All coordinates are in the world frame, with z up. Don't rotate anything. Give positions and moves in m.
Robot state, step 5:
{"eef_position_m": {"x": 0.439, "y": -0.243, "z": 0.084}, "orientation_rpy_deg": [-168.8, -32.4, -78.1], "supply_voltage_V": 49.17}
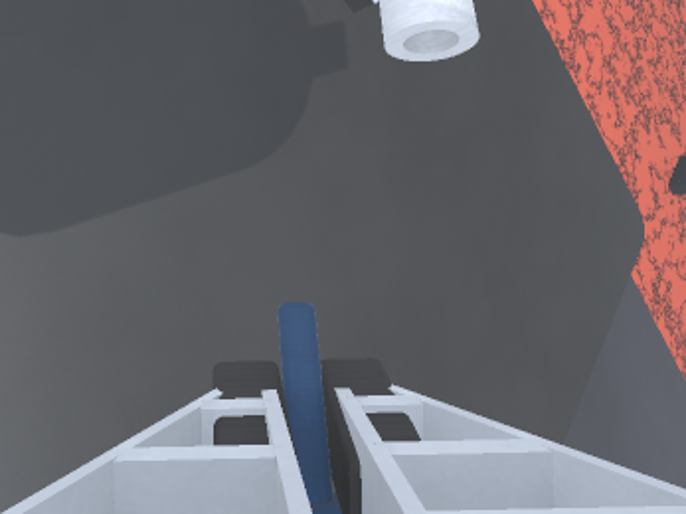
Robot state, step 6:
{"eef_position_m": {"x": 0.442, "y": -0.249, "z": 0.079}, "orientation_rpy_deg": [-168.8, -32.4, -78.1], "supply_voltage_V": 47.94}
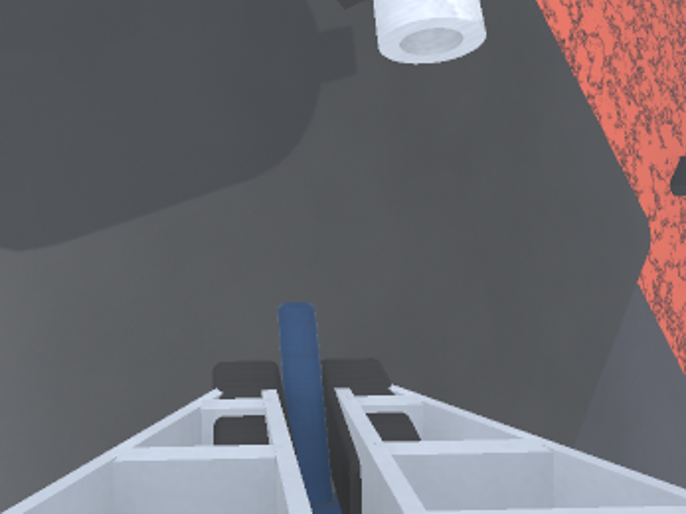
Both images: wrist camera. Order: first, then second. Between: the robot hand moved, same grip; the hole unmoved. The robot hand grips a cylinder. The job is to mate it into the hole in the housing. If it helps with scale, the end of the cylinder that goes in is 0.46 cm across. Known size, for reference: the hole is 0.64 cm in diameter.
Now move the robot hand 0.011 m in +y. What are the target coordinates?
{"x": 0.442, "y": -0.238, "z": 0.079}
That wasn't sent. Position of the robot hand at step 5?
{"x": 0.439, "y": -0.243, "z": 0.084}
